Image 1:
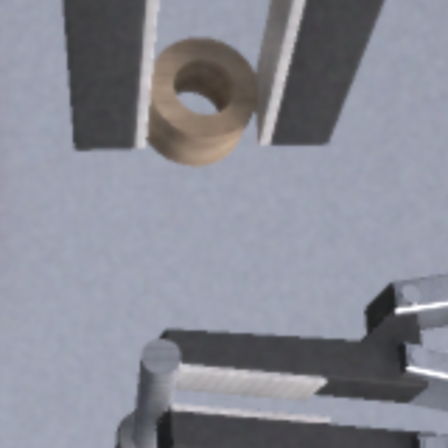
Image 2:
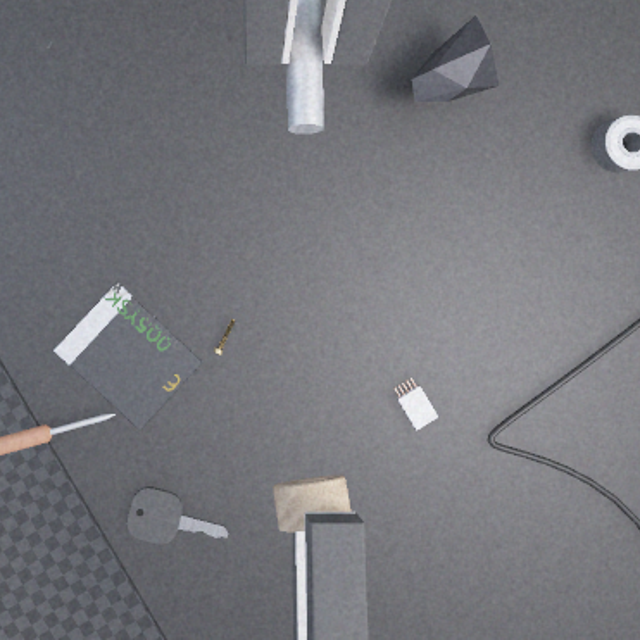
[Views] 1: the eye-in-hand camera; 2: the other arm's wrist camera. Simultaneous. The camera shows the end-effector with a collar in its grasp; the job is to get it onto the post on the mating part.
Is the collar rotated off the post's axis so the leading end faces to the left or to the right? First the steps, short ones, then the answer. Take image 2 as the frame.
Leading end at (308, 480)
10 mm back along its center line: (317, 534)
If it were straight, that would be at (309, 533)
The difference has a component of 7.8 px to the right
At about 5.21 px/mm, that's 7.8 / 5.21 = 1.5 mm
Its rear end leans asin(1.5 / 10) = 9° that way, so its leading end points to the left
=> Left
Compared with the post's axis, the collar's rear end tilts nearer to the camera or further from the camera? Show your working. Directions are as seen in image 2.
Leading end at (308, 480)
10 mm back along its center line: (317, 534)
If it were straight, that would be at (309, 533)
The difference has a component of 1.4 px nearer to the camera
At about 1.34 px/mm, that's 1.4 / 1.34 = 1.0 mm
Its rear end leans asin(1.0 / 10) = 6° that way, so its leading end points further from the camera
=> Nearer
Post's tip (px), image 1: (161, 356)
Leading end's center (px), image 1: (190, 118)
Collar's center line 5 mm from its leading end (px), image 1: (198, 99)
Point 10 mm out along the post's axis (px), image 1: (164, 332)
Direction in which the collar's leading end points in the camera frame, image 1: [-0.11, 0.26, 0.96]
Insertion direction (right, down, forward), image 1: [0.01, 0.39, 0.92]
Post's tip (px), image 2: (305, 129)
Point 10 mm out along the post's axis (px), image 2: (306, 175)
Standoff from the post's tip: 71.0 mm
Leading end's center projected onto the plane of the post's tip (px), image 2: (302, 130)
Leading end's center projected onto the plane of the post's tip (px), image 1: (157, 353)
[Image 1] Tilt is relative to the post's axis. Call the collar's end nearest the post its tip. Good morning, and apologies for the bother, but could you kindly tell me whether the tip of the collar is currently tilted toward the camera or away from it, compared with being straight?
Away
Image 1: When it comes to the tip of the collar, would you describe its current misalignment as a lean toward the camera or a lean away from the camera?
Away
